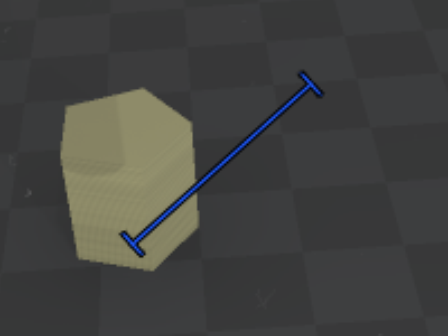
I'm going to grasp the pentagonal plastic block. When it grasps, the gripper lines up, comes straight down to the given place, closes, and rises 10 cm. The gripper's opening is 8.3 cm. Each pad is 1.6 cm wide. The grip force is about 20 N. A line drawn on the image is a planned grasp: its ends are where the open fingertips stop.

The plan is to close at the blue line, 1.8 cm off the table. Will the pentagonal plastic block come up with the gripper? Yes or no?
No
